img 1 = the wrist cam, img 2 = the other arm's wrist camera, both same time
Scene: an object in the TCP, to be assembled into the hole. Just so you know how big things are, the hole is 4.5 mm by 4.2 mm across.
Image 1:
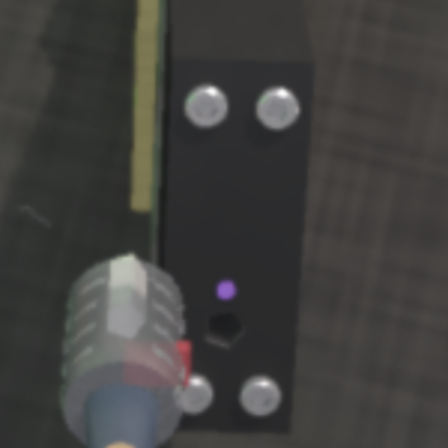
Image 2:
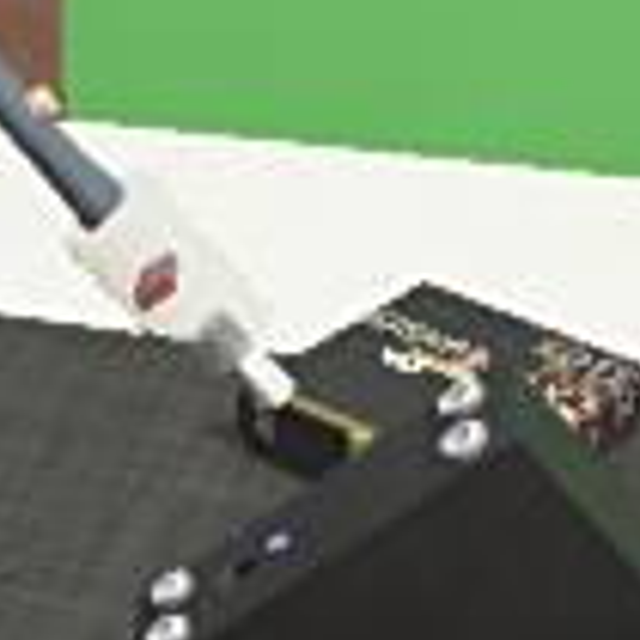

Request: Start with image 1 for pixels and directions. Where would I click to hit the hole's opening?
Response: x=223, y=329
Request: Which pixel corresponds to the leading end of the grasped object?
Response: x=126, y=270
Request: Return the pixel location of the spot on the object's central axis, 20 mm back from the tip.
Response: x=123, y=367
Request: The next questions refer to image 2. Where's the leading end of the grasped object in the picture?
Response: x=279, y=395
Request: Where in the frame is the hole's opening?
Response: x=237, y=571
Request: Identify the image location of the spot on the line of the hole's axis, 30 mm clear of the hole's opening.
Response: x=44, y=371
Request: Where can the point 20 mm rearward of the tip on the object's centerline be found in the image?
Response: x=153, y=261
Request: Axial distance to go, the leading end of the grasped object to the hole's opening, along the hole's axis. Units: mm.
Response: 8 mm
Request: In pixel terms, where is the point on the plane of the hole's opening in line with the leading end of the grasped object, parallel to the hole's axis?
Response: x=329, y=449
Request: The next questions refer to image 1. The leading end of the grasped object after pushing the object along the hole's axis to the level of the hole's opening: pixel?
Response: x=127, y=235
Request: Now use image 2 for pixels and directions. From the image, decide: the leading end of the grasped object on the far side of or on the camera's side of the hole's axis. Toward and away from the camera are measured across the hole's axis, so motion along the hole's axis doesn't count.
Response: far side
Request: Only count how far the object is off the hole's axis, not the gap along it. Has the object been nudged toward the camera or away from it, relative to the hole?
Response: Away from it
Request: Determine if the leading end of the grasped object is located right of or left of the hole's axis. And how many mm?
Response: right, 15 mm
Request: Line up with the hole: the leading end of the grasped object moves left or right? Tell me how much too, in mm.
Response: left, 15 mm
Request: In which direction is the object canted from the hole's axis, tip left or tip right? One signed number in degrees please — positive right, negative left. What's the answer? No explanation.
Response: 0
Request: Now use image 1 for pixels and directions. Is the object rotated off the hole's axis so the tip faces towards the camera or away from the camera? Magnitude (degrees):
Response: 0°
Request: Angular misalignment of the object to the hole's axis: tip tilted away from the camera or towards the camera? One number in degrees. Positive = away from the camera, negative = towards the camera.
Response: 0
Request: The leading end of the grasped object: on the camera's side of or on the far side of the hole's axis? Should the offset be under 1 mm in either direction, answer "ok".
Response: camera's side
